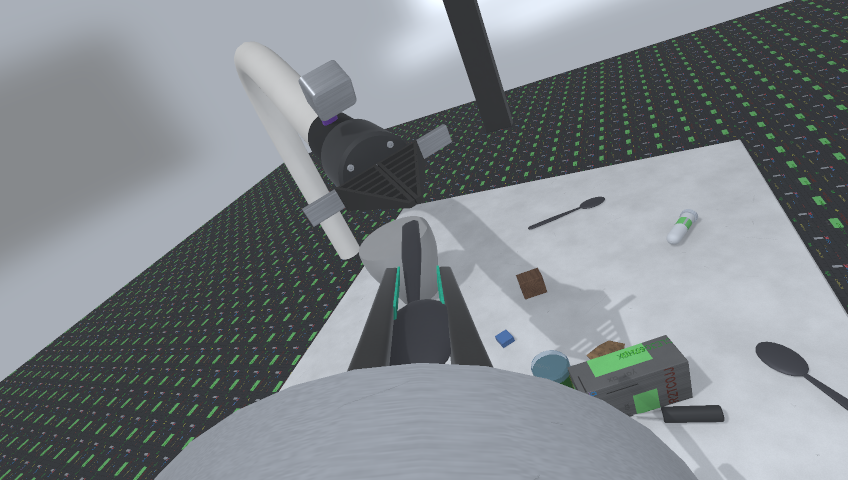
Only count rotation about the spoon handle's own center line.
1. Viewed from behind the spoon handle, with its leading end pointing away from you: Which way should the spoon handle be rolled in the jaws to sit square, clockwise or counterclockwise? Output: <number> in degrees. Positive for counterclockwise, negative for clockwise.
-22
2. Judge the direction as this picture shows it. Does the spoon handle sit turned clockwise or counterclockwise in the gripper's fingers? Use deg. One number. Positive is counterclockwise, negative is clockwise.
22
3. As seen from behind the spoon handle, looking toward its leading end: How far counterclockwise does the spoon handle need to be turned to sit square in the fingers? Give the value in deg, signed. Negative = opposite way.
-22
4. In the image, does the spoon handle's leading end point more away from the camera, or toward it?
Away
